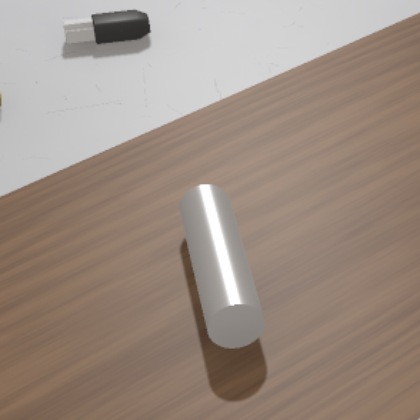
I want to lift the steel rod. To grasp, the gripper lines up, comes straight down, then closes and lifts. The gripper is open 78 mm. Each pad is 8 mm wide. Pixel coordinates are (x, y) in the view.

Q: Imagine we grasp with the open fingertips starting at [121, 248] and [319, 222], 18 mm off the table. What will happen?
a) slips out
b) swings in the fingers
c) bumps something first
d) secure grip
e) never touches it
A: a
